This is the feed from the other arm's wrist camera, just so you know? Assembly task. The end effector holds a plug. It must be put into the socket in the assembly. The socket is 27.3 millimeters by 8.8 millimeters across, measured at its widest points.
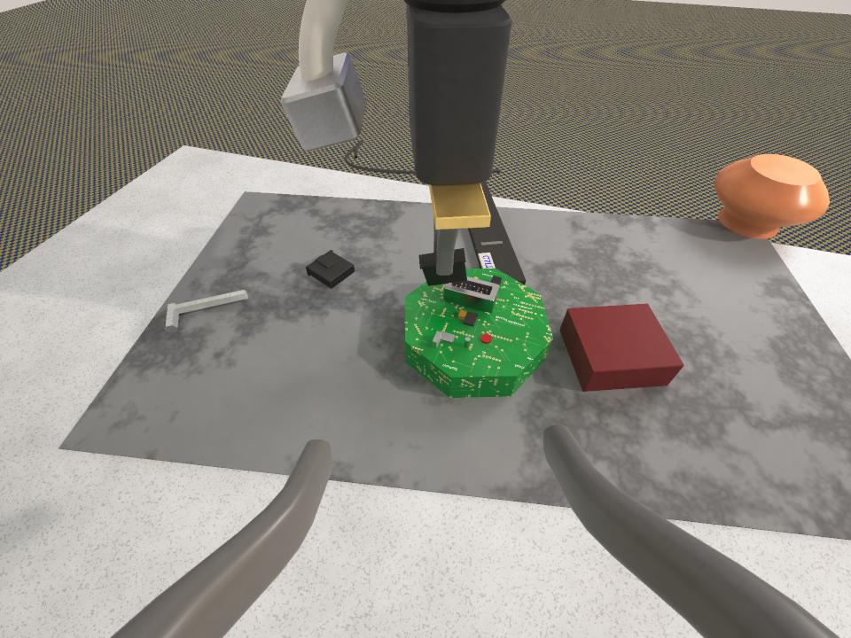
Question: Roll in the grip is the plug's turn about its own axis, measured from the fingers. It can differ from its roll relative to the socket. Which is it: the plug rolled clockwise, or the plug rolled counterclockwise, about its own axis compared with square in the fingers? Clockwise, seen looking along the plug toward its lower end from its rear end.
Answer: clockwise

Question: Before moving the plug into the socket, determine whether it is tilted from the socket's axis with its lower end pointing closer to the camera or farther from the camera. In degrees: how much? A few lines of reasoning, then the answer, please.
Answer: If it were straight, the plug would be seen about 47° from end-on
It's seen about 27° from end-on
Its rear end leans 47 - 27 = 20° closer to the camera, so its lower end points farther from the camera
=> farther, 20°

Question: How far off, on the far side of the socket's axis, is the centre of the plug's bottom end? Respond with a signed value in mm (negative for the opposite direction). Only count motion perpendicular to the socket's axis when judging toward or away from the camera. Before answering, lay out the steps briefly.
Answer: Lower end at (447, 278), socket at (471, 286)
Gap along the axis ≈ 5.4 mm
Pushed straight in, it lands at (446, 283)
Its miss has a component of 0.4 px farther from the camera
Scale that way ≈ 1.01 px/mm
Offset = 0.4 / 1.01 = 0.4 mm
=> 0.4

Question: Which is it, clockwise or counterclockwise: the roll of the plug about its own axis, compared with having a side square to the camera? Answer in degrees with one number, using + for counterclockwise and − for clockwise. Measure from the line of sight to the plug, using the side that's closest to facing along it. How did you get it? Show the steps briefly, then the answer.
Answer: Across its lower end, its midline runs from (427, 280) to (466, 275)
Square to the camera, that would run from (427, 283) to (466, 273)
So it's rolled about 7° clockwise
=> -7

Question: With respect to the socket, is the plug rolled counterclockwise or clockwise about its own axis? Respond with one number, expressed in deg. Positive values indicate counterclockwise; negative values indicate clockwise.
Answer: 24

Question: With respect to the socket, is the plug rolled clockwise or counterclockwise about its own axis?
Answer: counterclockwise

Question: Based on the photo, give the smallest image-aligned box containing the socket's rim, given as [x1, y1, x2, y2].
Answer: [451, 277, 492, 295]

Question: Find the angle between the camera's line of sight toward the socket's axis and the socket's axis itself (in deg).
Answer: 46°

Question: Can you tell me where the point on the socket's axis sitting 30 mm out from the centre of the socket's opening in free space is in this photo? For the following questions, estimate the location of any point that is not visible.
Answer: (475, 252)

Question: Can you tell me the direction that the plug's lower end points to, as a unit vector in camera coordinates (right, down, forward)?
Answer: [0.16, 0.35, 0.92]

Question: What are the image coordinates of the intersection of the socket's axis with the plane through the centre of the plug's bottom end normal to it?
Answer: (472, 280)
